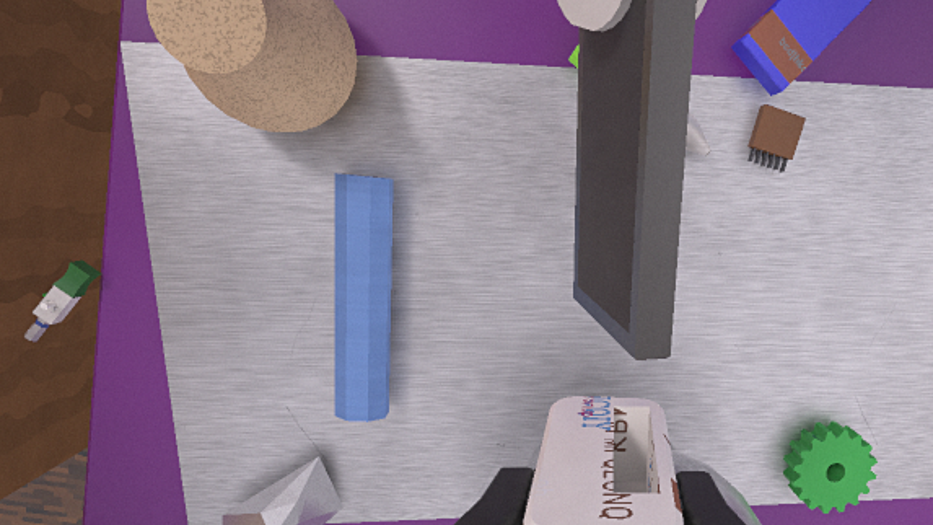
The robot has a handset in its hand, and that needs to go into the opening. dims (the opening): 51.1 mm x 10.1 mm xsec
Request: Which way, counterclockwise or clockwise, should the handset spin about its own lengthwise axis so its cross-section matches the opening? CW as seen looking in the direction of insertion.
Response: clockwise
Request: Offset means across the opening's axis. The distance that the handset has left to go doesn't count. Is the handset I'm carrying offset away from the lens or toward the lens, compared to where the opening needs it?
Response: It's offset away from the lens.
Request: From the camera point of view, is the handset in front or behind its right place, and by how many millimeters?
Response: Behind, 6.5 mm
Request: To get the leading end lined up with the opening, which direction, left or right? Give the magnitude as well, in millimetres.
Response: right, 5.4 mm
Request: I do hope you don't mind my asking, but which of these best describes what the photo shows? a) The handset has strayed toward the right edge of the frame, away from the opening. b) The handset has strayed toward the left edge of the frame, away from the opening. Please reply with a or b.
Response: b
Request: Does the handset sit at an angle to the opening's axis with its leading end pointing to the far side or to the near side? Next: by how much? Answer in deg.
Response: far side, 2°
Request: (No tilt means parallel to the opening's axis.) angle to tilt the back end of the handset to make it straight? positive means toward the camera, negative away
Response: -2°
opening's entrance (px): [633, 444]
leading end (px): [616, 326]
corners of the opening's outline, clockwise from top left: [613, 406], [649, 407], [660, 493], [613, 492]
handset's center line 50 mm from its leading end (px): [625, 107]
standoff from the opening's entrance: 28.1 mm
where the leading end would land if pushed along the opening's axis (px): [612, 432]
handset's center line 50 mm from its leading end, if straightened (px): [623, 107]
